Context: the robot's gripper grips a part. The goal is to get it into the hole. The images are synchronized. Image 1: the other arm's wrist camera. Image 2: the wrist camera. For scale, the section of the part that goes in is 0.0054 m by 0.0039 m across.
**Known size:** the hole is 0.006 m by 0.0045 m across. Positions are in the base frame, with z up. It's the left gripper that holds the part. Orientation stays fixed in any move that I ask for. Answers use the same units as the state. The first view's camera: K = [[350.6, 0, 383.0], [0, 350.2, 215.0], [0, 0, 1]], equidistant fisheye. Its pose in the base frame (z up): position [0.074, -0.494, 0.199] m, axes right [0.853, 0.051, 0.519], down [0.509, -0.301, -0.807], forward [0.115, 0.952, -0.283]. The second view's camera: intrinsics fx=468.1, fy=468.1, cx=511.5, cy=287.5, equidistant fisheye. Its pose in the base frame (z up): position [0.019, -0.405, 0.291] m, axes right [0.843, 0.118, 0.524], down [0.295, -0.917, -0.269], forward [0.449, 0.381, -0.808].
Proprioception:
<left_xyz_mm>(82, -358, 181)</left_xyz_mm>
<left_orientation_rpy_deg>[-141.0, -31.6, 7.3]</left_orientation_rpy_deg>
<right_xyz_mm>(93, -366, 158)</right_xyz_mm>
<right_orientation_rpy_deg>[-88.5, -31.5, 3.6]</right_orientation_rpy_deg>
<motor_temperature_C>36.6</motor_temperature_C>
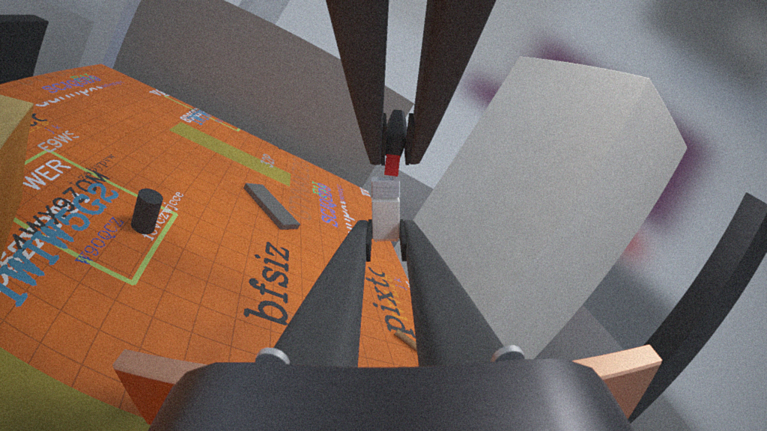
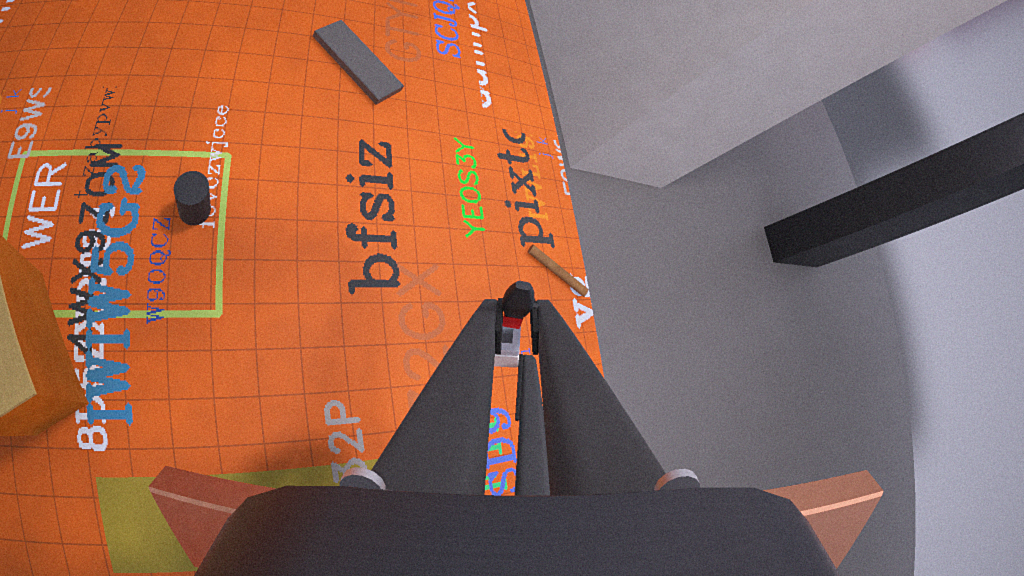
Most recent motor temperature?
36.6 C

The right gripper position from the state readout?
(93, -366, 158)

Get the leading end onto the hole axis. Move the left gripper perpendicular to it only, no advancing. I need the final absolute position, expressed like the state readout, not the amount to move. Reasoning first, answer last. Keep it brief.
Now at (82, -358, 181)
Move by (-2, -4, -1)
x: 82 - 2 = 80
y: -358 - 4 = -362
z: 181 - 1 = 180
Answer: (80, -362, 180)
